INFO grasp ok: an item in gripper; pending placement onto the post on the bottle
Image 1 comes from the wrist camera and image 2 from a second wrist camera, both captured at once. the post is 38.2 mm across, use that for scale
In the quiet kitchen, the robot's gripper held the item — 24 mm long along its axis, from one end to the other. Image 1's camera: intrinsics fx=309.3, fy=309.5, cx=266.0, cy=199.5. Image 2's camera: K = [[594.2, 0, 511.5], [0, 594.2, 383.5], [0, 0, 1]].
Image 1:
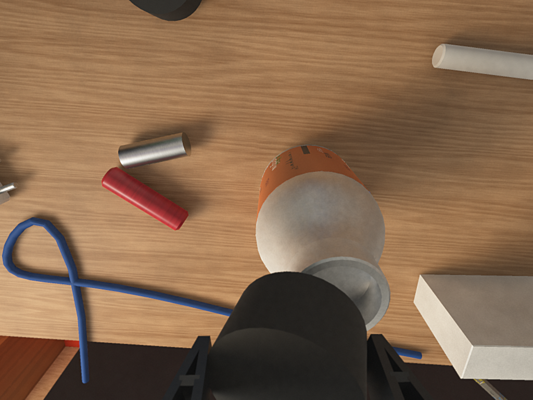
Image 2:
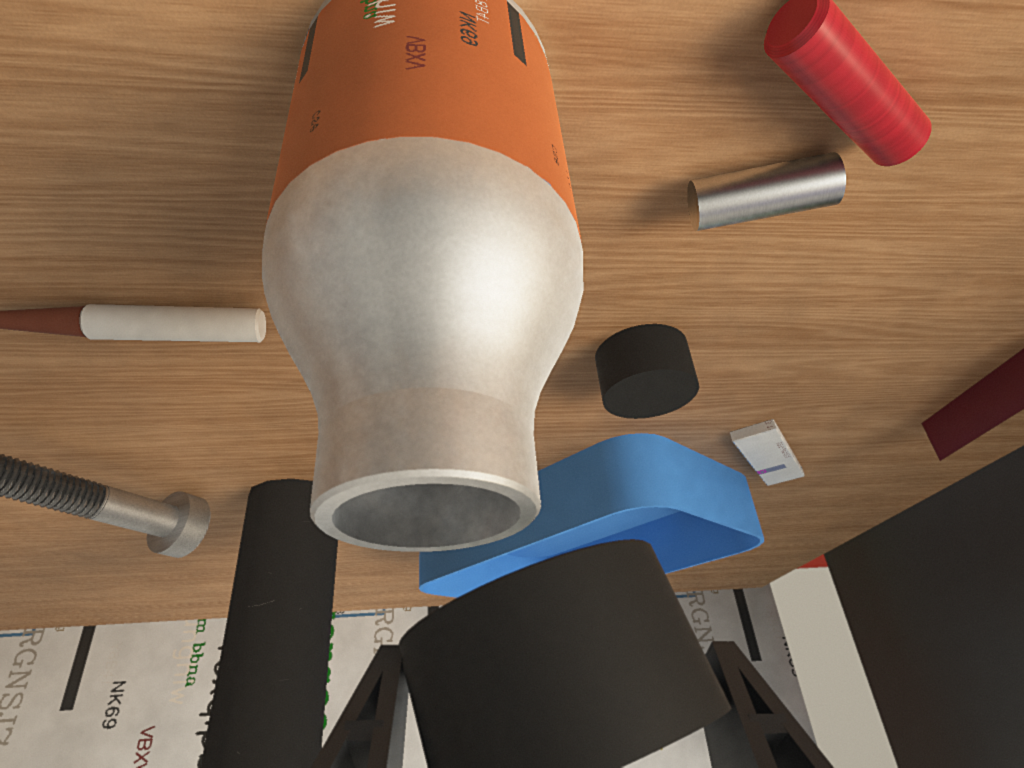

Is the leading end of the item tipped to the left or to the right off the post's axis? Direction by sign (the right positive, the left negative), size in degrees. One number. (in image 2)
-16

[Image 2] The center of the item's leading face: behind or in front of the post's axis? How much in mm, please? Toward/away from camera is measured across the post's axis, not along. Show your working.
Image 2: leading end at (528, 598), post at (428, 519)
Image 1: leading end at (298, 326), post at (338, 302)
Let g be the gap along the axis, d the offset away from image 2's camera, and s the offset to the right in image 2
s ≈ 15.9 mm
In image 2 it looks 12.8 mm out along the axis: 0.94 g + 0.33 d - 0.03 s = 12.8
In image 1 it looks 4.4 mm out along the axis: 0.66 g - 0.71 d - 0.24 s = 4.4
Solving: g = 13.7 mm, d = 1.2 mm
Answer: behind, 1.2 mm

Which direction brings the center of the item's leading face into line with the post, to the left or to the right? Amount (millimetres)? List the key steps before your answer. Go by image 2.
Leading end at (528, 598), post at (428, 519)
Gap along the axis ≈ 13.6 mm
Pushed straight on, it lands at (521, 516)
Its miss has a component of 93.4 px to the right
Scale that way ≈ 5.89 px/mm
Offset = 93.4 / 5.89 = 15.9 mm
Answer: left, 15.9 mm

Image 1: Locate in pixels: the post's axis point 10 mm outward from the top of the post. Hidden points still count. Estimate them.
(344, 322)

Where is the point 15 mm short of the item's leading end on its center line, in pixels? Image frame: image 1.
(288, 364)

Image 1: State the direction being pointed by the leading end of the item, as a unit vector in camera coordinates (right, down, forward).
[0.29, -0.36, 0.89]

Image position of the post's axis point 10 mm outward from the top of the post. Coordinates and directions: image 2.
(428, 580)

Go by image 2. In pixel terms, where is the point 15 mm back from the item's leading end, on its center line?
(565, 698)

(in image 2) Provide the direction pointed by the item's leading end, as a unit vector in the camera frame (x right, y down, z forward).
[-0.34, -0.80, 0.49]

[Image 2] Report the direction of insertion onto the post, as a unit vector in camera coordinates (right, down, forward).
[-0.07, -0.85, 0.52]

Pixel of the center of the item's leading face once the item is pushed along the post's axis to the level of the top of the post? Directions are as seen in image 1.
(295, 298)

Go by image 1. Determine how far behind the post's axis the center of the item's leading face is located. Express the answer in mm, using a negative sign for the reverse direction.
-4.8
